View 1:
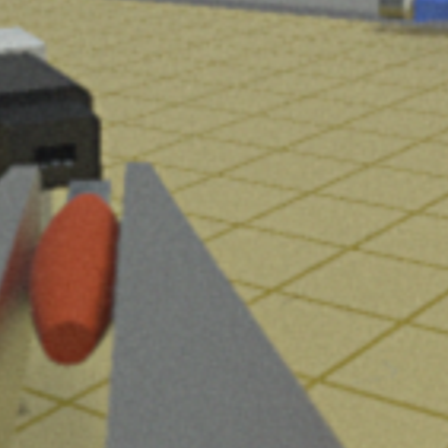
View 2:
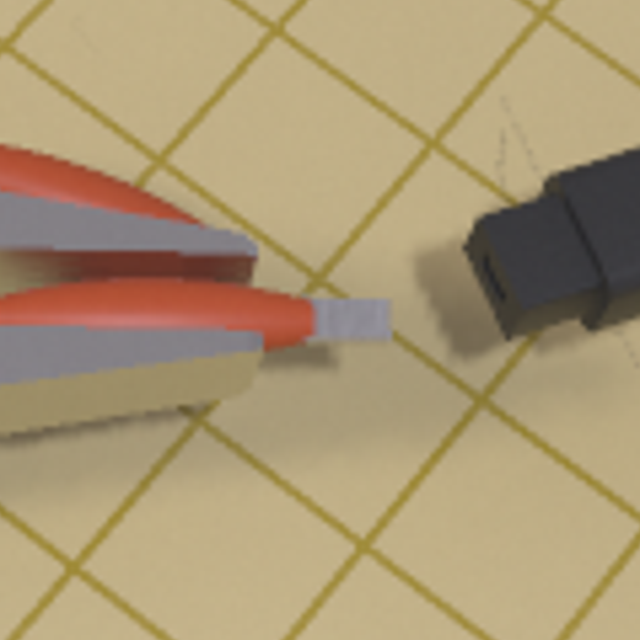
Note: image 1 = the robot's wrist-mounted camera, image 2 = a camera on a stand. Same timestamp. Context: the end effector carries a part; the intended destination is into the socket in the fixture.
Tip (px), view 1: (91, 187)
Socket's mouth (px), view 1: (55, 154)
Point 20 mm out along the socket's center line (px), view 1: (105, 198)
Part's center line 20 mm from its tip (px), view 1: (82, 248)
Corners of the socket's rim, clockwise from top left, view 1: (33, 148), (76, 142), (77, 161), (34, 167)
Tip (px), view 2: (389, 321)
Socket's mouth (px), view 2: (492, 278)
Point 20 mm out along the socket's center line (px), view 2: (323, 333)
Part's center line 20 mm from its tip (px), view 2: (203, 319)
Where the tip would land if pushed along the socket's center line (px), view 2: (493, 287)
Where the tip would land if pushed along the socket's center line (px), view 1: (61, 161)
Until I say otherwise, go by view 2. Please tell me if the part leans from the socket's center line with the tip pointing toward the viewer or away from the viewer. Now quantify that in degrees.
7° toward
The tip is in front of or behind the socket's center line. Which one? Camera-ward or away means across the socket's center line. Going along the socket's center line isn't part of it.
Behind
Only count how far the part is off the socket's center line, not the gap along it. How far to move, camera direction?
0.6 mm toward the camera.
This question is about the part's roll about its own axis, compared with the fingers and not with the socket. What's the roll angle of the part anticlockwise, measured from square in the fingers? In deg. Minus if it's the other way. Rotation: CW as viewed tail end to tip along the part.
0
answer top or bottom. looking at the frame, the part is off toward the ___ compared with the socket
bottom
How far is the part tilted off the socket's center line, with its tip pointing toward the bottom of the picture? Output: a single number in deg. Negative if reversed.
+18
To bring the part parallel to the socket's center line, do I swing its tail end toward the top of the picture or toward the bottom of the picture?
Down
